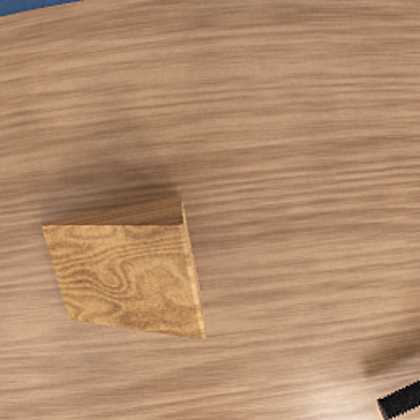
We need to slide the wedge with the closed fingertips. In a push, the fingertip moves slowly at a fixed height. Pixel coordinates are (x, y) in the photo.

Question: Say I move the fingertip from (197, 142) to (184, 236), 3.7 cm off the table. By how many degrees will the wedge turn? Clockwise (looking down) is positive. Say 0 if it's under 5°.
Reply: 14
